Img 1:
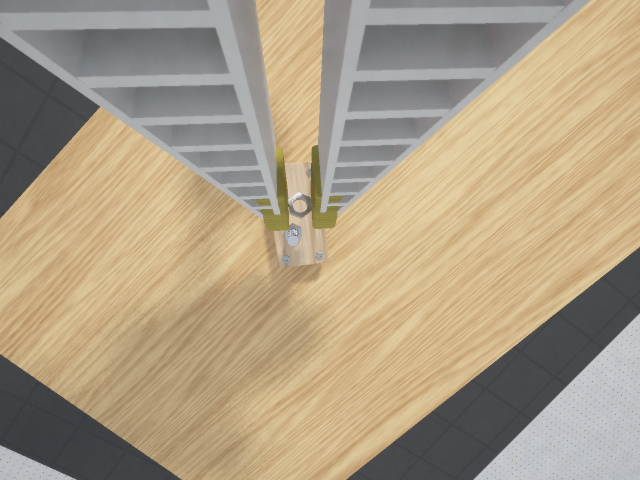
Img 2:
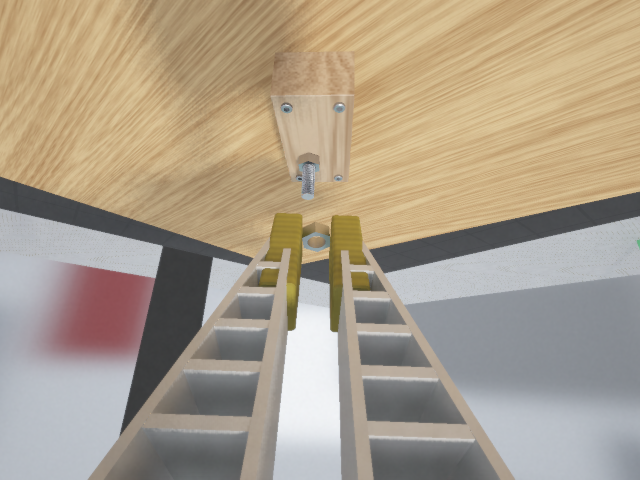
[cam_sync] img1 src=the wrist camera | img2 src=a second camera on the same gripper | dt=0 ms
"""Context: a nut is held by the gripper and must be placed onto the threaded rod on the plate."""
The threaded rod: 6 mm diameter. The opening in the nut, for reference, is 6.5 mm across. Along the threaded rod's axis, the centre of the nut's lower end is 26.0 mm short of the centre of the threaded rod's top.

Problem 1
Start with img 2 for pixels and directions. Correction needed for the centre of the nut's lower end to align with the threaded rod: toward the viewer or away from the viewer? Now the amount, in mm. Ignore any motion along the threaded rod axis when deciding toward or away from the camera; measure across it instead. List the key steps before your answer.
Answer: Img 2: leading end at (316, 231), threaded rod at (307, 197)
Img 1: leading end at (299, 207), threaded rod at (292, 241)
Let g be the gap along the axis, d the offset away from img 2's camera, and s the offset to the right in img 2
s ≈ 4.1 mm
In img 2 it looks 12.2 mm out along the axis: 0.88 g + 0.47 d - 0.01 s = 12.2
In img 1 it looks -15.2 mm out along the axis: 0.27 g + 0.96 d - 0.09 s = -15.2
Solving: g = 26.1 mm, d = -22.8 mm
So: 22.8 mm away
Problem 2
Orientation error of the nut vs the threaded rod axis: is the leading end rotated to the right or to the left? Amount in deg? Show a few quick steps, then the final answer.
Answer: Leading end at (316, 231)
10 mm back along its center line: (317, 253)
If it were straight, that would be at (315, 257)
The difference has a component of 1.6 px to the right
At about 2.88 px/mm, that's 1.6 / 2.88 = 0.6 mm
Its back end leans asin(0.6 / 10) = 3° that way, so its leading end points to the left
So: 3° left
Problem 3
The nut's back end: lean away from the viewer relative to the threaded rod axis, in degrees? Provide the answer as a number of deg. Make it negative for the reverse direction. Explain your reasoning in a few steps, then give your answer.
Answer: If it were straight, the nut would be seen about 68° from end-on
It's seen about 48° from end-on
Its back end leans 68 - 48 = 20° toward the viewer, so its leading end points away from the viewer
So: -20
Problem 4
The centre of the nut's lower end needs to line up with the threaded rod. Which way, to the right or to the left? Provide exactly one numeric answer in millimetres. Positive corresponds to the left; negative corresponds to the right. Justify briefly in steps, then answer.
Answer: Leading end at (316, 231), threaded rod at (307, 197)
Gap along the axis ≈ 26.0 mm
Pushed straight on, it lands at (318, 170)
Its miss has a component of 9.7 px to the right
Scale that way ≈ 2.35 px/mm
Offset = 9.7 / 2.35 = 4.1 mm
So: 4.1
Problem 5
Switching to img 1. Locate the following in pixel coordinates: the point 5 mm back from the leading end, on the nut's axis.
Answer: (300, 204)
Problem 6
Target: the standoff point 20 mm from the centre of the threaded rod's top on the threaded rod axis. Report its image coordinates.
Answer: (292, 252)
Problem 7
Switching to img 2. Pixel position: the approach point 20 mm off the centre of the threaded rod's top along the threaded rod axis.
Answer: (305, 237)
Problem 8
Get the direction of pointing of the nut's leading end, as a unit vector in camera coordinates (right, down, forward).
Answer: [-0.03, -0.75, 0.67]
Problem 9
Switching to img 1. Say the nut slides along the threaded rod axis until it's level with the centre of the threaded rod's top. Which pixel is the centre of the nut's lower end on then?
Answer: (299, 198)
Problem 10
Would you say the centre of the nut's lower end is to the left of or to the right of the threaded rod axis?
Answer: right
